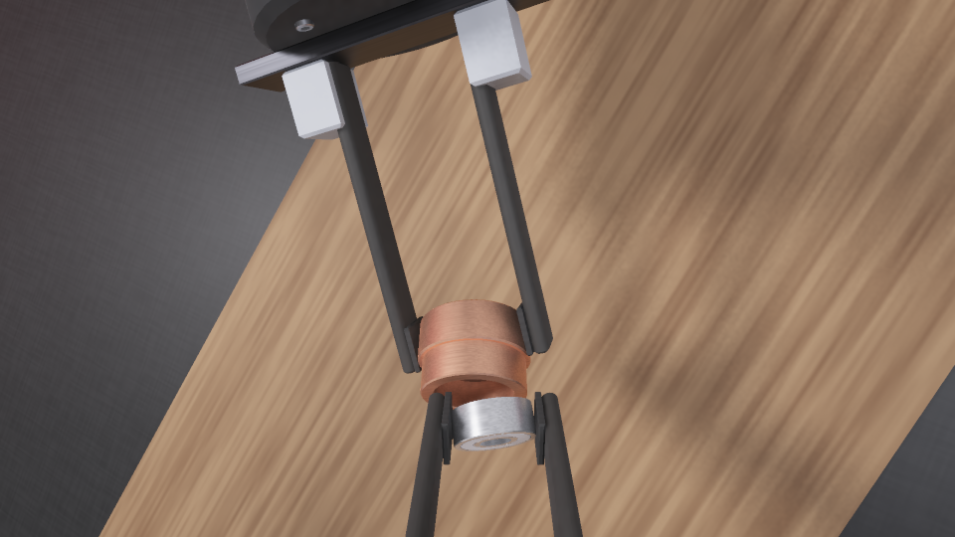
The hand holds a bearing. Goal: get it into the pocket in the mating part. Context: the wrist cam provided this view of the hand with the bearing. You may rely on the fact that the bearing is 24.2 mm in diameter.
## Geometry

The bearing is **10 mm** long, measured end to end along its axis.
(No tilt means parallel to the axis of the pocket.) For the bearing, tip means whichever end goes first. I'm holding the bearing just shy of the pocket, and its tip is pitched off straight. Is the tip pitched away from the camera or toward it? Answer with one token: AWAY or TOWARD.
TOWARD
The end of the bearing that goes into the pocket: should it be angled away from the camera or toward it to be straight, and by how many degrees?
Away from the camera, 6°
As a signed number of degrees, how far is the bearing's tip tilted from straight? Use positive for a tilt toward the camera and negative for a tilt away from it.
+6°
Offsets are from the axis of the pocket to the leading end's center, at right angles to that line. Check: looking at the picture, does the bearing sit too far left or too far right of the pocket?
Too far right
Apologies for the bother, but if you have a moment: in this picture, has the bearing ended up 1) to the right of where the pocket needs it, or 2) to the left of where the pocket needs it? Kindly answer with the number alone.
1
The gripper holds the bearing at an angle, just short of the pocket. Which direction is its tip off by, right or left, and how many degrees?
Left, 8 degrees
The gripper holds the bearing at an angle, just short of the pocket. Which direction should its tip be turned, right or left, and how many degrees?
Right, 8 degrees
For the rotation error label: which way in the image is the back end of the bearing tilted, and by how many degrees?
Right, 8°
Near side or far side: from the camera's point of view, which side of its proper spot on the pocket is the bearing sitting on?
Near side
